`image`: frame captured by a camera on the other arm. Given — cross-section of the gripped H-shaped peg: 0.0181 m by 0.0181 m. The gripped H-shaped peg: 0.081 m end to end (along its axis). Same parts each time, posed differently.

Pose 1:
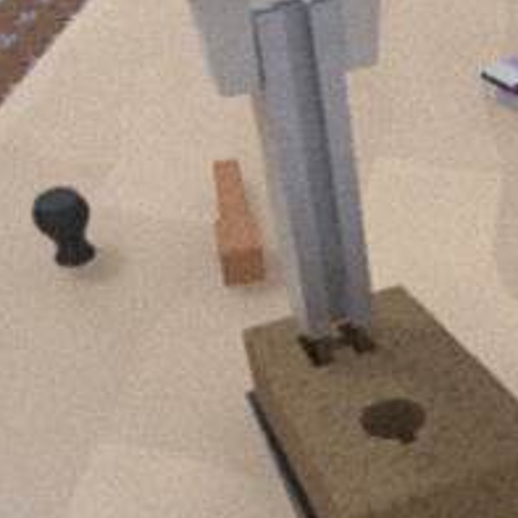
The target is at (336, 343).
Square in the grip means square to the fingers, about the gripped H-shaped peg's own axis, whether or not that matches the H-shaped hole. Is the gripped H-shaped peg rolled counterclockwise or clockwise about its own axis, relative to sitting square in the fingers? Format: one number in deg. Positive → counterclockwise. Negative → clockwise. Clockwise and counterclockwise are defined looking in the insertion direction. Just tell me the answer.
0

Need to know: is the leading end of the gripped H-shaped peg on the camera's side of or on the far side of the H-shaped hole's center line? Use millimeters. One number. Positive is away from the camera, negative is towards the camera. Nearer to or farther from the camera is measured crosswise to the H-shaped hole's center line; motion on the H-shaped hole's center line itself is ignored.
0.0

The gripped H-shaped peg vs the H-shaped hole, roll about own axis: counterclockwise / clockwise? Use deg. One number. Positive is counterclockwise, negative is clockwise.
0

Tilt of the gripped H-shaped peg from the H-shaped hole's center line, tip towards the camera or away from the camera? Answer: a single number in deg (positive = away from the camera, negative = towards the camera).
0

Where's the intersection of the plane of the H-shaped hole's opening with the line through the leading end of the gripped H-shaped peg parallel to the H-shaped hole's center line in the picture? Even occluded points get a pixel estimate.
(336, 343)

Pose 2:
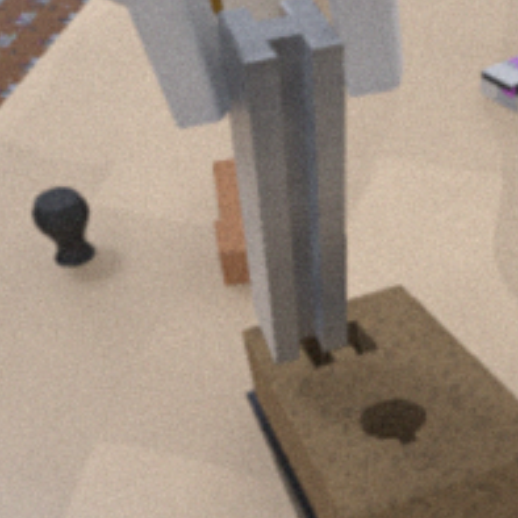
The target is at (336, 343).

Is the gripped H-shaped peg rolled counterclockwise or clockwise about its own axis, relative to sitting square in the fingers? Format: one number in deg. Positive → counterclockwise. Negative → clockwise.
24

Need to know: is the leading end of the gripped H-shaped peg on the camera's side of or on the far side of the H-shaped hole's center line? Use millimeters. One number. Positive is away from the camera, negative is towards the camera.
-14.3

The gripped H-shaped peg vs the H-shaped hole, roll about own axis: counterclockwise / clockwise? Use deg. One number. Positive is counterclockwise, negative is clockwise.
-1

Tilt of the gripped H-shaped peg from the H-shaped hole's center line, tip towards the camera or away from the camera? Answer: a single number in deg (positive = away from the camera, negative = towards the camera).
18

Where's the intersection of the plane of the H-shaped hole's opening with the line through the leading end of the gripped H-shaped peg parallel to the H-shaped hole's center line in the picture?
(308, 376)
